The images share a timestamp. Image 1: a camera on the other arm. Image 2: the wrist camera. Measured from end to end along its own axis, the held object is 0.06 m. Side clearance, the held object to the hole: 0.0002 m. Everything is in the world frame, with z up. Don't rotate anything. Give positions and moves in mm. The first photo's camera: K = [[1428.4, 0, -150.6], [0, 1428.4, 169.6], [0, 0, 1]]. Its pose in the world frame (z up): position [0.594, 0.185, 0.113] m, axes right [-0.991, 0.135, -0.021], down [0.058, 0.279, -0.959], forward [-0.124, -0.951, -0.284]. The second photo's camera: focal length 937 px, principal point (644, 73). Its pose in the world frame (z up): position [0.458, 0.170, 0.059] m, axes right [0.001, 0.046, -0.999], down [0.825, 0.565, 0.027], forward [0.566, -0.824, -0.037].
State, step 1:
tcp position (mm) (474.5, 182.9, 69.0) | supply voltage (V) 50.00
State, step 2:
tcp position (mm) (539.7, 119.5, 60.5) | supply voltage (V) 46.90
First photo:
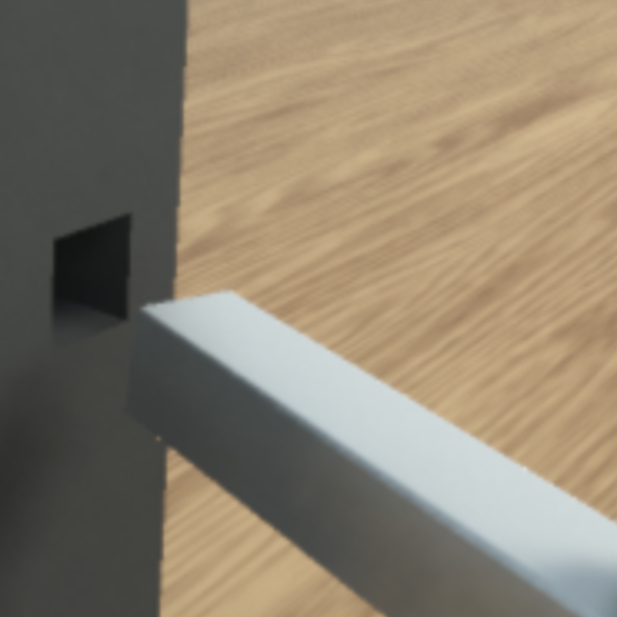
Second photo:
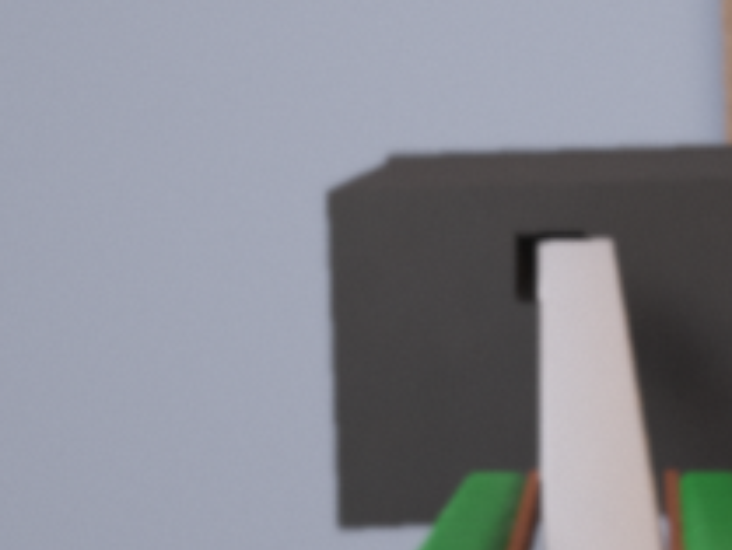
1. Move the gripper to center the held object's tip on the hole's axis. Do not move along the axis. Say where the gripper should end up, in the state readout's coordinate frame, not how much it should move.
(540.5, 120.0, 64.7)
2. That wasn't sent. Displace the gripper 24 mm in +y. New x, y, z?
(539.7, 143.5, 60.5)
